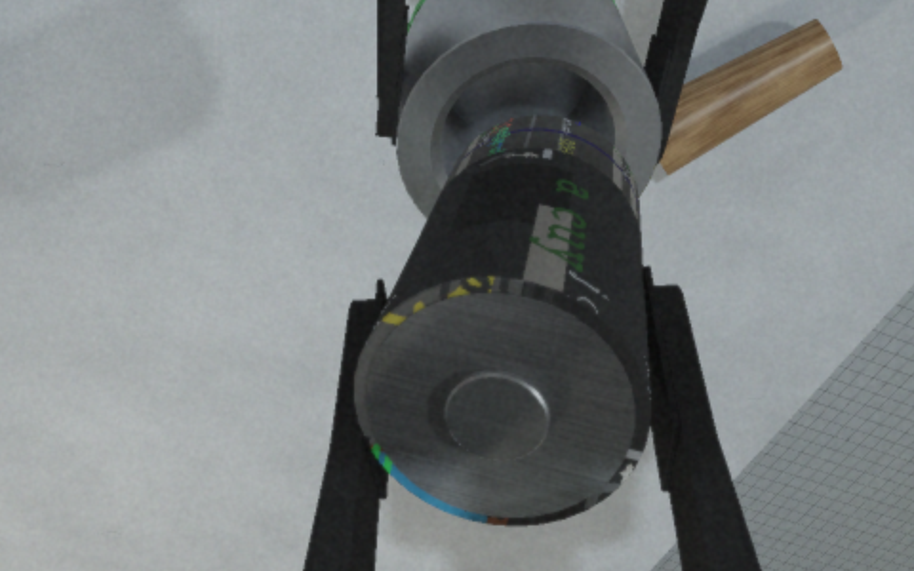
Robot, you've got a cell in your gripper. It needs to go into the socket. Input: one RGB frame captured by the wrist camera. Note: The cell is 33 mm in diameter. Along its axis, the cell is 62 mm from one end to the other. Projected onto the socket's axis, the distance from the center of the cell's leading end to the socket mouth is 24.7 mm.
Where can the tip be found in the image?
x=540, y=209

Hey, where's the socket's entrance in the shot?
x=528, y=150

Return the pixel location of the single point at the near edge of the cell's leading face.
x=528, y=115

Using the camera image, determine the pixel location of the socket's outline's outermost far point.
x=540, y=222

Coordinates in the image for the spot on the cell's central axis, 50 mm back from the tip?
x=508, y=361

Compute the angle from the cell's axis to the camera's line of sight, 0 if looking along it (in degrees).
22°

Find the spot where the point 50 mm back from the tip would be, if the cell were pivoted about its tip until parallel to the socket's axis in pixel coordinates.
x=575, y=424

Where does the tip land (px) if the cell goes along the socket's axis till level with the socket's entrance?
x=528, y=140

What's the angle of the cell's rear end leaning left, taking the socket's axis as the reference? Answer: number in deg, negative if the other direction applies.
8

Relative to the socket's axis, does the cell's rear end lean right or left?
Left

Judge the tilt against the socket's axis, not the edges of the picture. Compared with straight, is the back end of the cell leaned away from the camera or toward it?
Toward the camera

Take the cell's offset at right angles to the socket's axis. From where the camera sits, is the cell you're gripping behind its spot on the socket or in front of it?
In front

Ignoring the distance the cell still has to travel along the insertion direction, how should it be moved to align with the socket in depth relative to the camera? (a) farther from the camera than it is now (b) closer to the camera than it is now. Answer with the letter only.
a
